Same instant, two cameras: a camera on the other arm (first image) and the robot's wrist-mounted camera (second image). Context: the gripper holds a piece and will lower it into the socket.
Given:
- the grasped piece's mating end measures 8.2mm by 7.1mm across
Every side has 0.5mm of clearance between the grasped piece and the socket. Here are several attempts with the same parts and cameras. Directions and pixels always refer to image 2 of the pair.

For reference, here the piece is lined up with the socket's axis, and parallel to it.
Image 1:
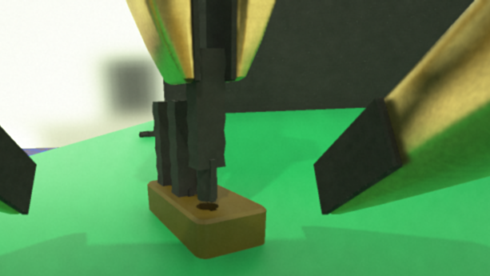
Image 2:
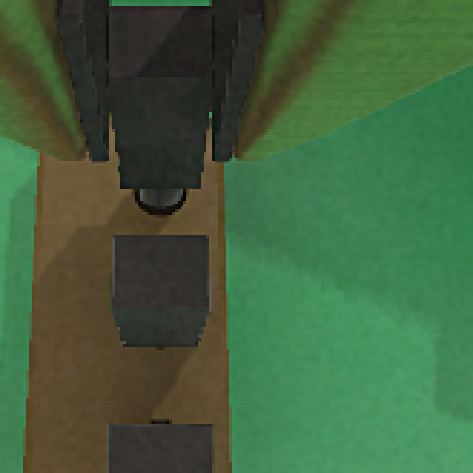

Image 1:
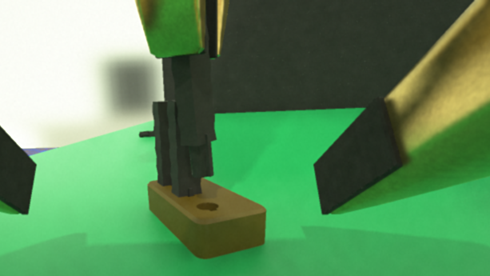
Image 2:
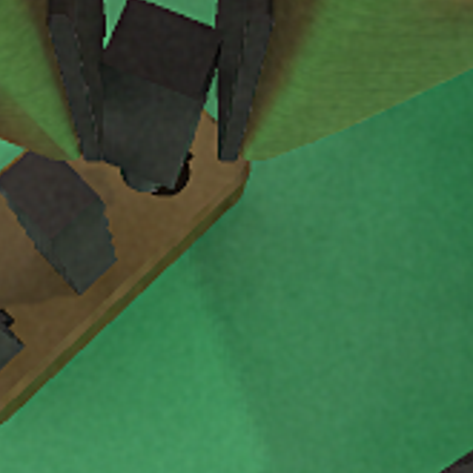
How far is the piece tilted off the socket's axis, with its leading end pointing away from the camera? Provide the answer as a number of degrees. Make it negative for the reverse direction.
+3
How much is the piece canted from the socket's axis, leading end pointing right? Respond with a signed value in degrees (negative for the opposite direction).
-3
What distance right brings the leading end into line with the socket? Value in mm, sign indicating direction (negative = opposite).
+3.0
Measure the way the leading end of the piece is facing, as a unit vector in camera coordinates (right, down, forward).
[-0.05, 0.28, 0.96]
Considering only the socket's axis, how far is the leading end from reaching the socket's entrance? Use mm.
10.6 mm
